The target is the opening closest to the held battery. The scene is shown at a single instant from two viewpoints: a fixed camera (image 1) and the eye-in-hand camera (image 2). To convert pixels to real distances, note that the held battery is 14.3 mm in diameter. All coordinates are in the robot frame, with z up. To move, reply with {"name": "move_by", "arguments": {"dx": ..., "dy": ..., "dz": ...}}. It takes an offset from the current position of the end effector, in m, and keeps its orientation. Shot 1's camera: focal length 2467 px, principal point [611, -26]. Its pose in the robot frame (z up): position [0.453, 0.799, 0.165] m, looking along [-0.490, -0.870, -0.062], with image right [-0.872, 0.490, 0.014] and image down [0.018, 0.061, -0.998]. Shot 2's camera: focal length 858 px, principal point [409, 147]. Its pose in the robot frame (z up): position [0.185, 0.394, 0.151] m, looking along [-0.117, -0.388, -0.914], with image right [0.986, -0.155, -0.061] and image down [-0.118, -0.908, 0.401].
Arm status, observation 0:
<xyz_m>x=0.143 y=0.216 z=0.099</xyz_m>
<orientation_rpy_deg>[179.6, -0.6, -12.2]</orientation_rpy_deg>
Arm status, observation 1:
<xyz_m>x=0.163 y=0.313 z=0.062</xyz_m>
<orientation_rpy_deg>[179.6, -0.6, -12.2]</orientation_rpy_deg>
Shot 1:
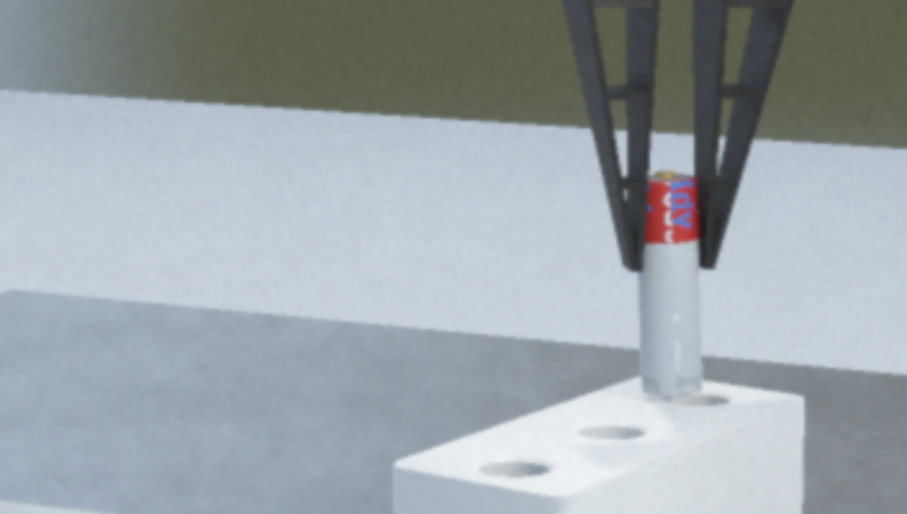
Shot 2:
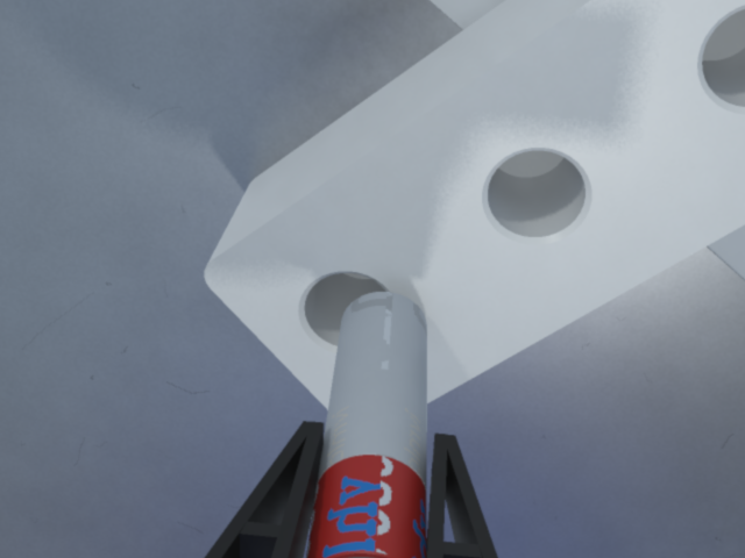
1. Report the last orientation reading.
[179.6, -0.6, -12.2]

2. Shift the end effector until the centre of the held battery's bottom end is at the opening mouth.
{"name": "move_by", "arguments": {"dx": -0.006, "dy": 0.002, "dz": -0.002}}

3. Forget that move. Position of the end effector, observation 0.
x=0.143 y=0.216 z=0.099
